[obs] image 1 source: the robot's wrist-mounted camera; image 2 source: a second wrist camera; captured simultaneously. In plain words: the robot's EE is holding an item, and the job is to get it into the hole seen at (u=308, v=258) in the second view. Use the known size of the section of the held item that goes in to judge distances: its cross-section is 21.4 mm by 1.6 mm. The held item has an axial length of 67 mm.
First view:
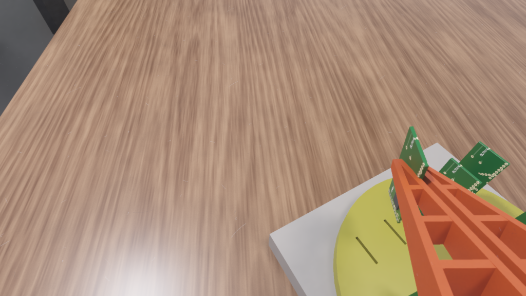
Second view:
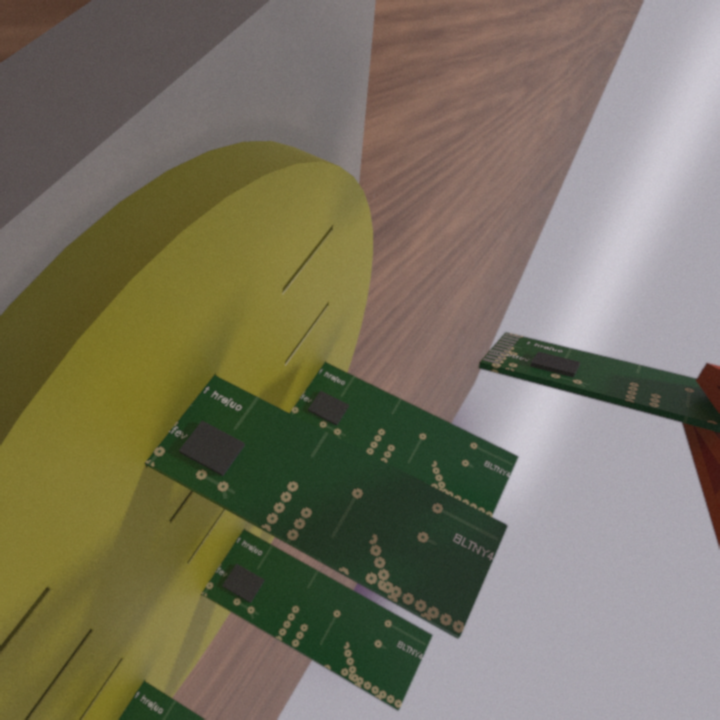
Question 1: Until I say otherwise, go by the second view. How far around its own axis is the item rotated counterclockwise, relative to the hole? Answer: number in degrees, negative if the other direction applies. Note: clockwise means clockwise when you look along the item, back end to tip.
-29.4
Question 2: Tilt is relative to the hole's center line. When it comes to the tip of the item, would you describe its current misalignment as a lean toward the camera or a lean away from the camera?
Away
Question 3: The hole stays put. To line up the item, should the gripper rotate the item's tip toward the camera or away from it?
Rotate the tip 8.6° toward the camera.
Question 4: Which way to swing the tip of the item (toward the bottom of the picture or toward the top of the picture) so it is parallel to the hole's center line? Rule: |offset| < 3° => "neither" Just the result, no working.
up
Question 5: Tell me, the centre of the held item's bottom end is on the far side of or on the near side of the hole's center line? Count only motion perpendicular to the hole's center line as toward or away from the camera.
far side
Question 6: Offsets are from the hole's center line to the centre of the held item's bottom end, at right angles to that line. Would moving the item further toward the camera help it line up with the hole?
Yes
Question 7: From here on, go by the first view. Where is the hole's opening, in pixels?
[366, 249]
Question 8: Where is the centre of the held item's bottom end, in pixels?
[393, 206]
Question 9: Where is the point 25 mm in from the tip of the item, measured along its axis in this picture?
[401, 188]
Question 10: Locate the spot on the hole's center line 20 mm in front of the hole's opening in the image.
[375, 239]
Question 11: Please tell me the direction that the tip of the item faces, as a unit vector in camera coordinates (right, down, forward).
[0.20, 0.55, 0.81]
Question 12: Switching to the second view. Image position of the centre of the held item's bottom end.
[492, 349]
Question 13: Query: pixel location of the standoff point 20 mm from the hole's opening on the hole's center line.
[389, 295]
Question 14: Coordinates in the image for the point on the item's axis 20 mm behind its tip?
[581, 371]
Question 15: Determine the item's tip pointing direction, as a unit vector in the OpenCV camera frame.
[-0.90, -0.25, 0.36]
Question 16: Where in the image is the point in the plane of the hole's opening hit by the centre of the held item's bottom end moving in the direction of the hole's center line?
[322, 271]
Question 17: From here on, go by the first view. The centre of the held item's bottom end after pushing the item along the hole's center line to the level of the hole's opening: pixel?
[371, 234]
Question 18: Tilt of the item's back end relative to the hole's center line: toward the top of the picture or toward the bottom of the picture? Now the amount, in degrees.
down, 3.8°
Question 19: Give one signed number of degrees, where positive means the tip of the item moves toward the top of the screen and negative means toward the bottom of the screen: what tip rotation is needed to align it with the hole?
-3.8
